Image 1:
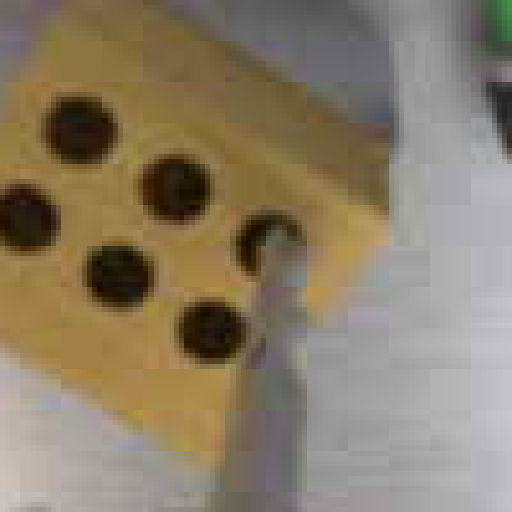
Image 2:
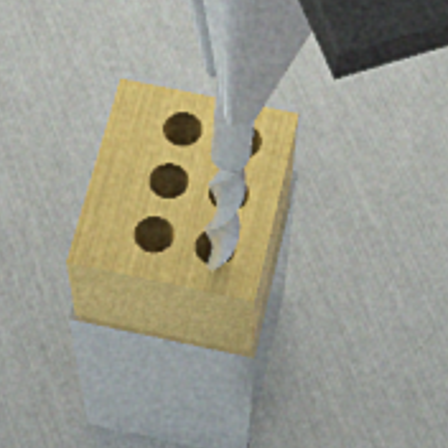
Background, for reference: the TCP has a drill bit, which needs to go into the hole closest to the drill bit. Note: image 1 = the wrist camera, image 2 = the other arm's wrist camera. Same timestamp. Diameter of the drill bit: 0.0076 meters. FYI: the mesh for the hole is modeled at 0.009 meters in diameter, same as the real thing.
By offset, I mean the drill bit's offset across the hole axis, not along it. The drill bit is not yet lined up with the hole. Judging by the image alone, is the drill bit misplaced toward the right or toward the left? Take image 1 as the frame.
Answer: Toward the right

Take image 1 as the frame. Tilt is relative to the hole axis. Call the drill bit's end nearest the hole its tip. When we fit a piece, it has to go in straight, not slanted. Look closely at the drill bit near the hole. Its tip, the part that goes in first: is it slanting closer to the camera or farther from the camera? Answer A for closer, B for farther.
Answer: B
